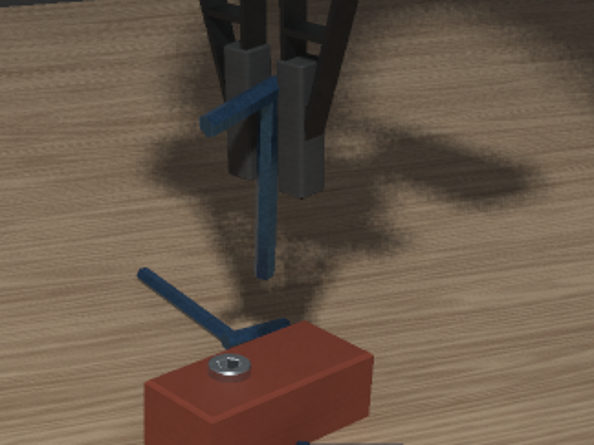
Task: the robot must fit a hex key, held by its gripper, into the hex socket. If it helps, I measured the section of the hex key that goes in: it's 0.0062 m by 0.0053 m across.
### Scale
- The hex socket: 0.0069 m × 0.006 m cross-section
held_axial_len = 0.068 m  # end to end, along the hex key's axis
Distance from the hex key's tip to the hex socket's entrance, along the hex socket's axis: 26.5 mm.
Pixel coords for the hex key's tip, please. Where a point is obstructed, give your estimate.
(264, 274)
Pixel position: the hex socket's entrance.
(229, 363)
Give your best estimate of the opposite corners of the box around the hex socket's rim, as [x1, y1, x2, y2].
[219, 358, 240, 368]
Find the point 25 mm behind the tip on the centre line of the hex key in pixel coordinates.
(266, 208)
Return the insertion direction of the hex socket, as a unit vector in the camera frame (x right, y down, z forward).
[0.00, 0.87, 0.50]
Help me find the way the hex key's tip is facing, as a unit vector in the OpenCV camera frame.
[0.03, 0.67, 0.74]
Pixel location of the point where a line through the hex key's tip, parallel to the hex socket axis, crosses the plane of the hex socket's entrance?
(260, 354)
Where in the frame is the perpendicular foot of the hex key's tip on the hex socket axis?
(232, 282)
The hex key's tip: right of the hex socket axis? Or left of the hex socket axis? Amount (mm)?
9.3 mm right
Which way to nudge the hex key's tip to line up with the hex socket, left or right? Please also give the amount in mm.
9.3 mm left
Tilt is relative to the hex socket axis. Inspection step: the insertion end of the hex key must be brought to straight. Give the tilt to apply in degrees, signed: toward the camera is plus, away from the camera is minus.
18°
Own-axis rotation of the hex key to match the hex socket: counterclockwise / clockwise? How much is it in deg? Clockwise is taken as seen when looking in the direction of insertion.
Can't tell exactly from this view: probably between 30 degrees clockwise and 11 degrees counterclockwise. I'd look again from closer, or from another side.
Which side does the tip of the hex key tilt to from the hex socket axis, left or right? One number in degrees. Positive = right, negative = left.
1
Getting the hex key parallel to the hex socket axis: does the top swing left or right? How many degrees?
1 degree right
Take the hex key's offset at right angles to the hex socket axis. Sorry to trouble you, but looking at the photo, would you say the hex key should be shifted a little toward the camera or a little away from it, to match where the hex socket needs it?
toward
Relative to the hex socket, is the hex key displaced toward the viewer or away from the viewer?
Away from the viewer
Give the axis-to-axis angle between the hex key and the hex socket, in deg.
18
